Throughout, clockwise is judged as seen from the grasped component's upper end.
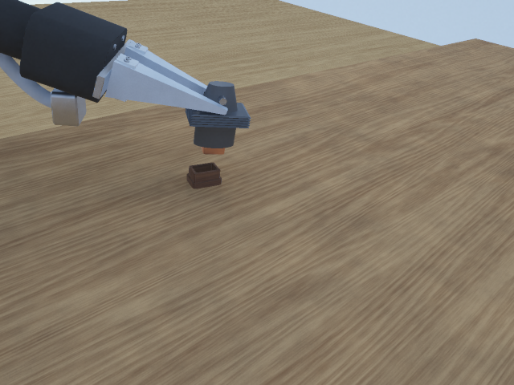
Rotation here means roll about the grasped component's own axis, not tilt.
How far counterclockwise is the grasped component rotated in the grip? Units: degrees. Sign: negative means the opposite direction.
13
